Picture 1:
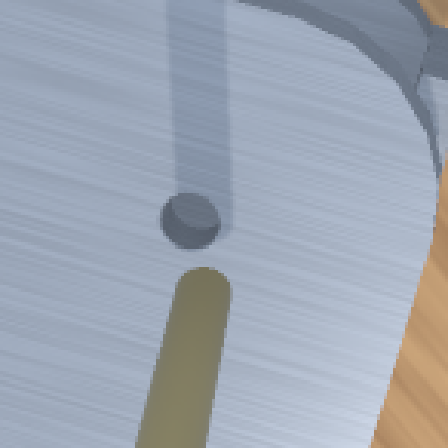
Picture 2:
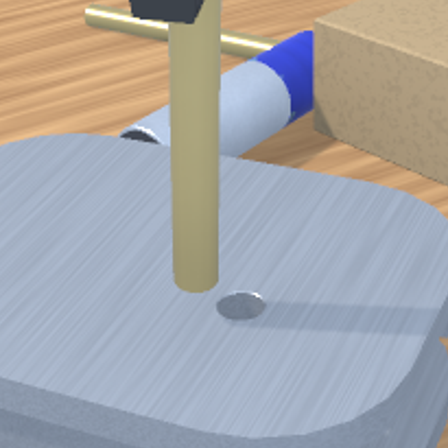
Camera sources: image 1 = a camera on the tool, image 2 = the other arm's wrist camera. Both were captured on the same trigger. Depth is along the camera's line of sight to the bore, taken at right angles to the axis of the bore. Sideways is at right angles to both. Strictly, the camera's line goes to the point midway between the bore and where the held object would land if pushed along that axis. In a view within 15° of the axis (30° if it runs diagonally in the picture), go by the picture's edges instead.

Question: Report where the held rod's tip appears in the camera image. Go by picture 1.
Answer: (203, 293)
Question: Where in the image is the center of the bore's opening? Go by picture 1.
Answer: (189, 222)
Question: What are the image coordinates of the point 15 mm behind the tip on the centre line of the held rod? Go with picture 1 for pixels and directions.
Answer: (187, 366)
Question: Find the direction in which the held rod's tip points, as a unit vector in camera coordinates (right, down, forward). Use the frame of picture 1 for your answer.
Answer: [0.00, -0.22, 0.98]
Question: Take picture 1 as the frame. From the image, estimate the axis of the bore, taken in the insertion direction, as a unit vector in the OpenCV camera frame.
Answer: [0.12, -0.28, 0.95]
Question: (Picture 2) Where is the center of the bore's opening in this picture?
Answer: (240, 305)
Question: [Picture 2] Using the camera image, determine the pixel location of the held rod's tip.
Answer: (196, 277)
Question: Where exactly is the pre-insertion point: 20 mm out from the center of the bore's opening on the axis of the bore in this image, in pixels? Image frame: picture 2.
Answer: (235, 155)
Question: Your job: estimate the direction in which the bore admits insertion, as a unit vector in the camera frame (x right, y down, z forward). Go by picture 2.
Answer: [0.00, 0.84, 0.55]
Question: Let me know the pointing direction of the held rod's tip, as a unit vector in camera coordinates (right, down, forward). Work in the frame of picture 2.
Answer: [-0.06, 0.77, 0.64]
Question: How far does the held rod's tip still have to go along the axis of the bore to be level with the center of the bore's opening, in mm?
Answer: 5 mm
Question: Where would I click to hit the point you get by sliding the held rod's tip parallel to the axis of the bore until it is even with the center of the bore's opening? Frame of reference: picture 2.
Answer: (198, 314)
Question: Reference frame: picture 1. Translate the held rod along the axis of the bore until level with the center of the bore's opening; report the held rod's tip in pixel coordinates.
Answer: (214, 269)
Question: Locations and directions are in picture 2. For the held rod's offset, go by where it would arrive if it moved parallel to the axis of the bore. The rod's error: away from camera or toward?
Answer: Toward the camera.
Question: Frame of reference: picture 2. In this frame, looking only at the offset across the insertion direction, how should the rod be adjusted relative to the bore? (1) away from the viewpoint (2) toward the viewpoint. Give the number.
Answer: 1
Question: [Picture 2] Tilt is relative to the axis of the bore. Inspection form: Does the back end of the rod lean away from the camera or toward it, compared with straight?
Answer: The back end leans 7.1° toward the camera.
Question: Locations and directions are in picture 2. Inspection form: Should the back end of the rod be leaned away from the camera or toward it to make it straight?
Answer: The back end should be leaned 7.1° away from the camera.
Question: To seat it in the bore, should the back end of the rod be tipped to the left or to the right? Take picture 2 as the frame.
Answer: left
